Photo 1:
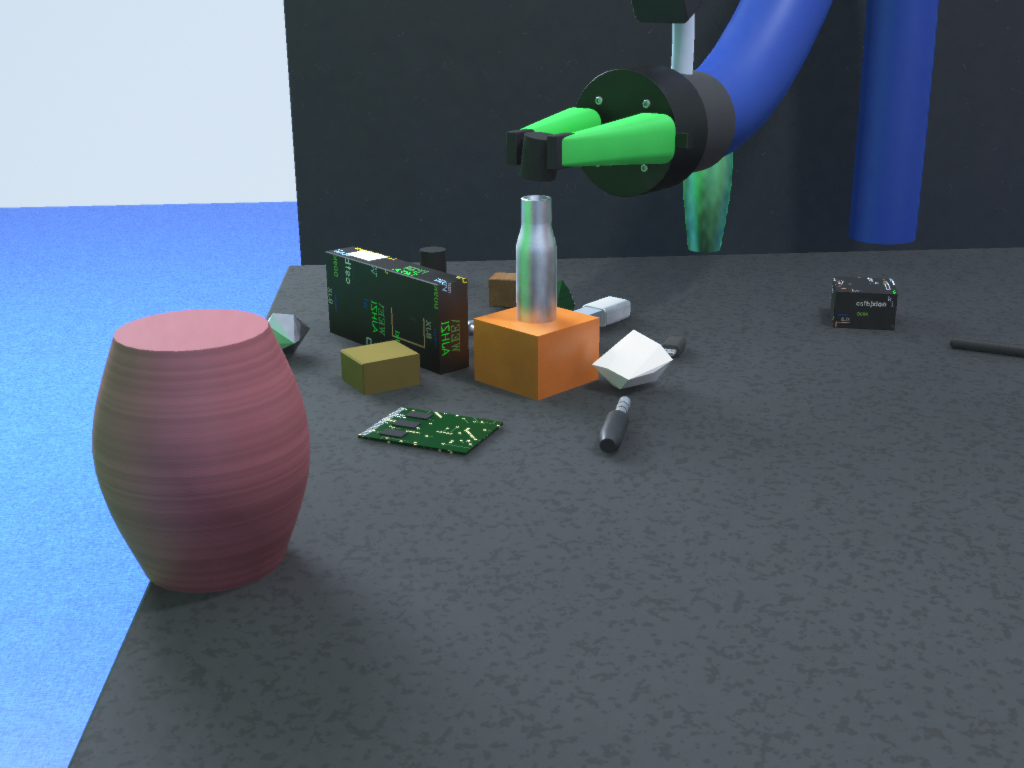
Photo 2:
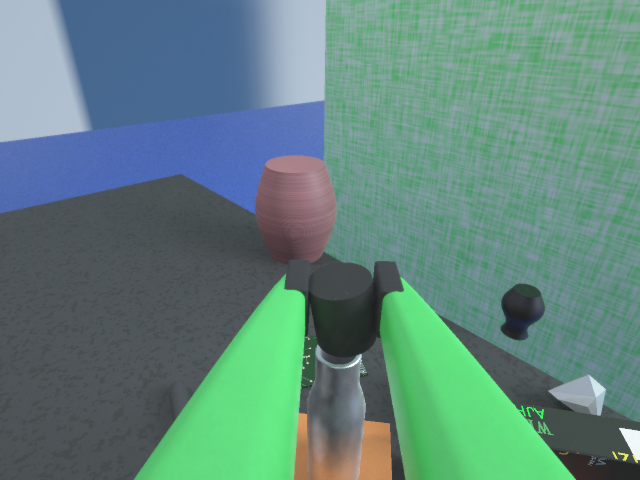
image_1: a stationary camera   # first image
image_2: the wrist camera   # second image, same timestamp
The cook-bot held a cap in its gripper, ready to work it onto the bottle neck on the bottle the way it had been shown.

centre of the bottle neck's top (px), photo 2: (338, 350)
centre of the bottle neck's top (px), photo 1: (536, 197)
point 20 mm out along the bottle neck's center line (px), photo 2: (340, 306)
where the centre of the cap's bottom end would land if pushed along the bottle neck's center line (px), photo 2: (345, 359)
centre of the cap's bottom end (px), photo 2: (346, 335)
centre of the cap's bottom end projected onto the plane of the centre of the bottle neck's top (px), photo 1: (537, 196)
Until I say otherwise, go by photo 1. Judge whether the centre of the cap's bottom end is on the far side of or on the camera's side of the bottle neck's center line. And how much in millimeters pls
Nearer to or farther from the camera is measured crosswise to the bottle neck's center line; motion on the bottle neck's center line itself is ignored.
5 mm to the far side
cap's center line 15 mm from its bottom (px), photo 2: (341, 300)
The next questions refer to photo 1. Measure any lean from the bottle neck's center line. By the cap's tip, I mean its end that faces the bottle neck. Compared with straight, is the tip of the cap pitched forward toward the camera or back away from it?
The tip is pitched back away from the camera.
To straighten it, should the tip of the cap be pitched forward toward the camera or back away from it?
The tip should be pitched forward toward the camera.
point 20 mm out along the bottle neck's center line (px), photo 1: (536, 161)
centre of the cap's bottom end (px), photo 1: (537, 176)
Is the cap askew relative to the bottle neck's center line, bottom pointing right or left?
left
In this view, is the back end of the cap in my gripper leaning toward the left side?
No
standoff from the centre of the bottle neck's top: 11 mm
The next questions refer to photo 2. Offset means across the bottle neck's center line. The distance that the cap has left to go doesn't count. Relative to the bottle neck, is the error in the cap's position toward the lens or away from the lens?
Toward the lens
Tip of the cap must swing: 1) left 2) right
1
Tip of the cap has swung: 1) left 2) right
2
